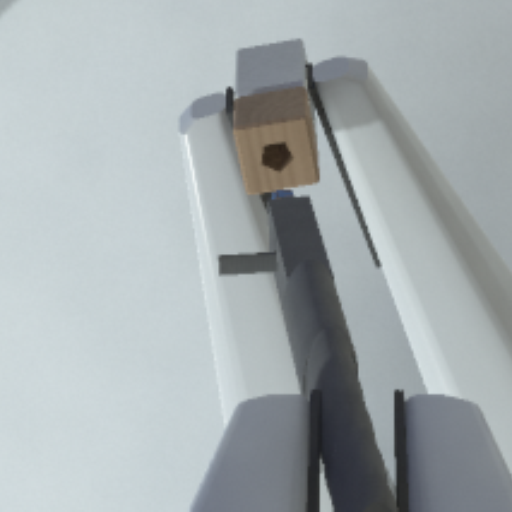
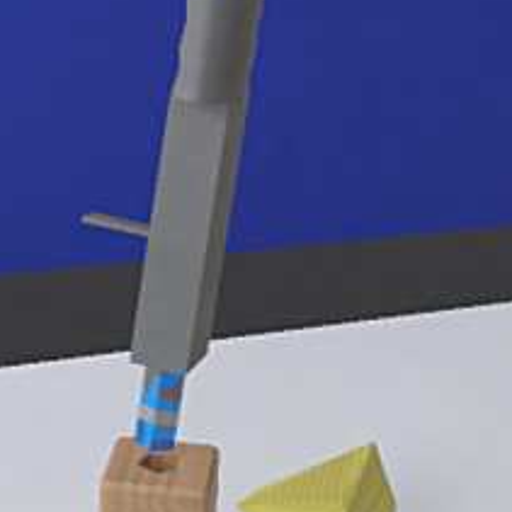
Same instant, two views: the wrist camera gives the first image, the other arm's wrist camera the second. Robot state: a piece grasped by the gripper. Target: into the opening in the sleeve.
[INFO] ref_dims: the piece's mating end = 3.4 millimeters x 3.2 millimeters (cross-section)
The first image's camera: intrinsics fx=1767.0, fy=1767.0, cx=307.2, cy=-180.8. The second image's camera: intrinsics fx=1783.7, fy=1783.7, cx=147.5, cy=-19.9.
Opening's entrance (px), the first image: (276, 156)
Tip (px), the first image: (283, 201)
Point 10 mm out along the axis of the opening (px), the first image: (277, 198)
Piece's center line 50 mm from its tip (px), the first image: (338, 412)
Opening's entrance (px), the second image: (161, 462)
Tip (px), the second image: (155, 444)
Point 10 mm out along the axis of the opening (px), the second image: (165, 348)
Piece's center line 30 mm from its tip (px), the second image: (213, 78)
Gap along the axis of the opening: 3.5 mm
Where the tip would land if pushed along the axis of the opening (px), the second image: (154, 484)
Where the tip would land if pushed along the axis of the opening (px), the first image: (282, 186)

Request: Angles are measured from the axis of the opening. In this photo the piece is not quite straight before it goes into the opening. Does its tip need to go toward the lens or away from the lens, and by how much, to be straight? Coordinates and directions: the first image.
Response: Toward the lens, 7°

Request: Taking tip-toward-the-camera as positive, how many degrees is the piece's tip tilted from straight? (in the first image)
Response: -7 degrees

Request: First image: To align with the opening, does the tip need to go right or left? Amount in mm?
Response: Left, 0.6 mm

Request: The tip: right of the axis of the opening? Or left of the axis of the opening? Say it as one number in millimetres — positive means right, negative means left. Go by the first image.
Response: 0.6

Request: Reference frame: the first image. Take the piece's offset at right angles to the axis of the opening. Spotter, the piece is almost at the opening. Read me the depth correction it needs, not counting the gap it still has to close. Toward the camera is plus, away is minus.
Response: +4.0 mm

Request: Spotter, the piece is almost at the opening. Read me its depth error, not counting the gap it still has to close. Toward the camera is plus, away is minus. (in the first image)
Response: -4.0 mm

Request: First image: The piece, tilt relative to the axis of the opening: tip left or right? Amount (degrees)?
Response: Left, 5 degrees

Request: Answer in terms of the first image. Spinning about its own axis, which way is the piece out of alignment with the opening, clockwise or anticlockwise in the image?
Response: It's out clockwise.

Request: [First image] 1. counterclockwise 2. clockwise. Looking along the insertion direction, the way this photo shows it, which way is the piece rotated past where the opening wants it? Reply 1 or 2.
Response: 2
